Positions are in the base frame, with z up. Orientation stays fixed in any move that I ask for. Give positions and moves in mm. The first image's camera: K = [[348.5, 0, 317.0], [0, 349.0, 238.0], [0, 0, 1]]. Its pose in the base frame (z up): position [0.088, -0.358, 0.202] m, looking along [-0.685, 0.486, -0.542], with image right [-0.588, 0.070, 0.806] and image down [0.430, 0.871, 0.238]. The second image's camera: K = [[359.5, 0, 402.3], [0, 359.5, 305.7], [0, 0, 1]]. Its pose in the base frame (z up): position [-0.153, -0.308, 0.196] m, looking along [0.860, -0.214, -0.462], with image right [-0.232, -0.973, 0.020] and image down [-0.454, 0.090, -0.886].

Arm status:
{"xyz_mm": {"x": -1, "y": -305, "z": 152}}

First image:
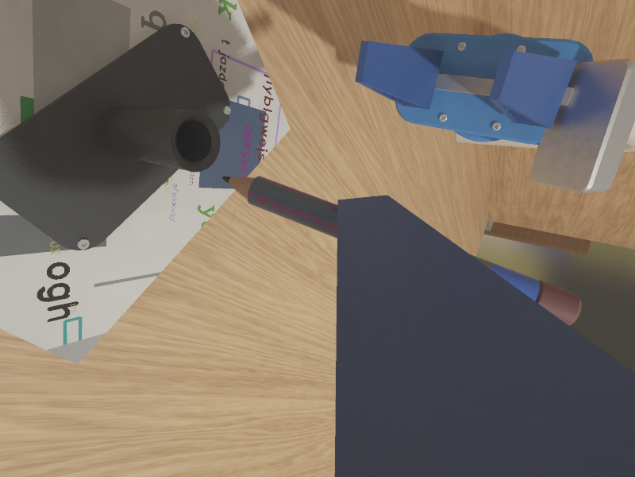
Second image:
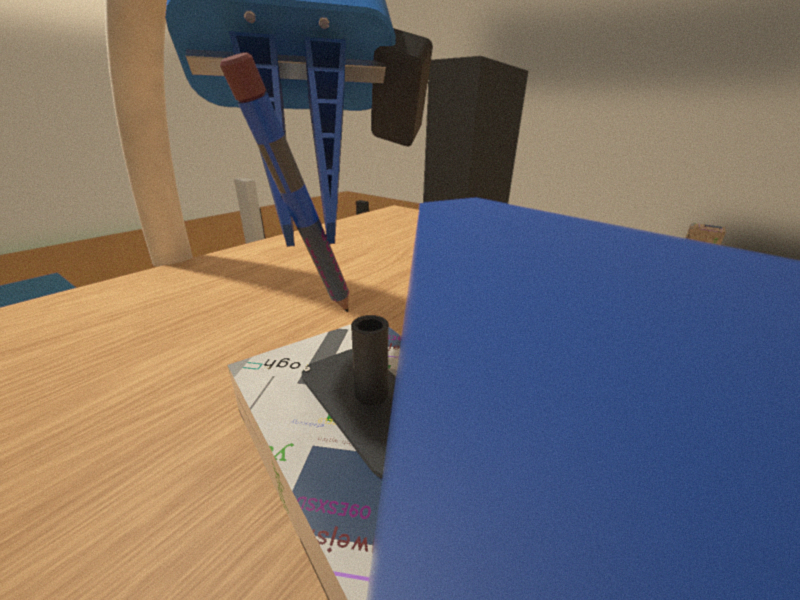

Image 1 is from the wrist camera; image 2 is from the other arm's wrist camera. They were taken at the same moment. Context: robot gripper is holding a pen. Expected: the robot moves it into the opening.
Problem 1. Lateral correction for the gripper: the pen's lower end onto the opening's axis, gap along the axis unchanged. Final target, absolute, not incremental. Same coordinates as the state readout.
{"x": 0, "y": -317, "z": 152}
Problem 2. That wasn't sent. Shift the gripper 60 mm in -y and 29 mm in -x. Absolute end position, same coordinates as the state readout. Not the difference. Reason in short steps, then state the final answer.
Now at {"x": -1, "y": -305, "z": 152}
Move by {"x": -29, "y": -60, "z": 0}
x: -1 - 29 = -30
y: -305 - 60 = -365
z: 152 + 0 = 152
=> {"x": -30, "y": -365, "z": 152}
